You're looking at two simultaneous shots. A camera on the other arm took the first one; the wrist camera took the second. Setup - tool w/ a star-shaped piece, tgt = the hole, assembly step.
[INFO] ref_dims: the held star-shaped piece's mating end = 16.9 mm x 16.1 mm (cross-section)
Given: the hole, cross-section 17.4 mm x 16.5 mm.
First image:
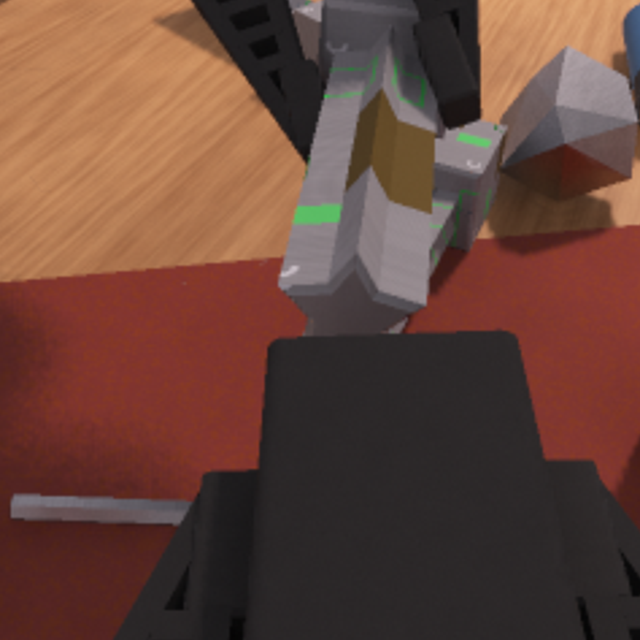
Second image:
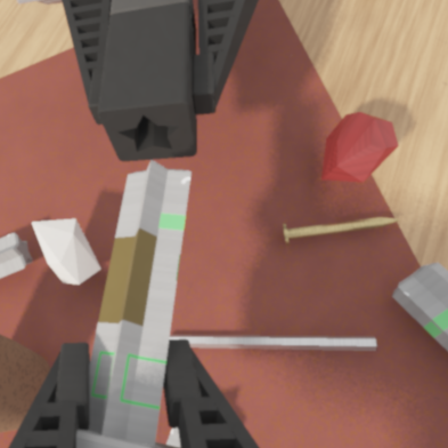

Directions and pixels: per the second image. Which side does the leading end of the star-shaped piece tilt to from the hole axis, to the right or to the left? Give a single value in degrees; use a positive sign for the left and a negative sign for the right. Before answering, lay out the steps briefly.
Leading end at [162, 175]
50 mm back along its center line: [128, 379]
If it were straight, that would be at [153, 382]
The difference has a component of 25.3 px to the left
At about 4.77 px/mm, that's 25.3 / 4.77 = 5.3 mm
Its rear end leans asin(5.3 / 50) = 6° that way, so its leading end points to the right
Answer: -6
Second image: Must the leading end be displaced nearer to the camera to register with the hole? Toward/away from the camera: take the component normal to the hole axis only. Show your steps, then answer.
The second image: leading end at [162, 175], hole at [149, 135]
The first image: leading end at [348, 319], hole at [393, 424]
Let g be the gap along the axis, d the offset away from the second image's camera, and s the offset to the right in the second image
s ≈ 3.9 mm
In the second image it looks 10.1 mm out along the axis: 0.81 g + 0.59 d - 0.01 s = 10.1
In the first image it looks 11.8 mm out along the axis: 0.72 g - 0.68 d - 0.12 s = 11.8
Solving: g = 14.5 mm, d = -2.7 mm
Answer: no
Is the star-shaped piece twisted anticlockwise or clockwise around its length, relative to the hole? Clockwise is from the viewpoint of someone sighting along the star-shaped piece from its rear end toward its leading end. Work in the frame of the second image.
anticlockwise
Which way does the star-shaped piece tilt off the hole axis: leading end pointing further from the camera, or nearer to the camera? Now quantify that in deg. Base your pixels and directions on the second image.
nearer, 1°
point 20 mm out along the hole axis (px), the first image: [385, 298]
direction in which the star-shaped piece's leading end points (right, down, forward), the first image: [-0.10, 0.54, -0.83]
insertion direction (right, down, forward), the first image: [0.01, 0.54, -0.84]
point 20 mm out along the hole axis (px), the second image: [146, 198]
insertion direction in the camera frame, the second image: [0.08, -0.90, 0.44]
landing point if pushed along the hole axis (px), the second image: [164, 130]
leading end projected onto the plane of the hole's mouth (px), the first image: [350, 413]
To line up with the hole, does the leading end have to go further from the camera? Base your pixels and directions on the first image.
yes
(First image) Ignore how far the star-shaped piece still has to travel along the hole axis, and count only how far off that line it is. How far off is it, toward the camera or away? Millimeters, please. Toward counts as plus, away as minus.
+1.8 mm
